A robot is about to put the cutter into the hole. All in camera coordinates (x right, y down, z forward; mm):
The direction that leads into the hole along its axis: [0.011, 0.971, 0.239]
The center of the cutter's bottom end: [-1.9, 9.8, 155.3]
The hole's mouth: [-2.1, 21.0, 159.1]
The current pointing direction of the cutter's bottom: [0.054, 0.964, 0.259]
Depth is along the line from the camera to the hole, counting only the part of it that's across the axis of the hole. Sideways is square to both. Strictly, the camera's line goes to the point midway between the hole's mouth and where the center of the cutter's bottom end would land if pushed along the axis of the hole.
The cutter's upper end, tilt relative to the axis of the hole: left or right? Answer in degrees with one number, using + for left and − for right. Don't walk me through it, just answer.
2

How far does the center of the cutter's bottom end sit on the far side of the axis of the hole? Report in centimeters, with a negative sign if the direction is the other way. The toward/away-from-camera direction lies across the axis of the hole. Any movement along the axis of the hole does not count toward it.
-0.11

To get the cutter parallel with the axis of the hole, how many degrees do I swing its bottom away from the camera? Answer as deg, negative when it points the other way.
-1

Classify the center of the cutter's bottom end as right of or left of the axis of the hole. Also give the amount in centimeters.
Right, 0.03 cm
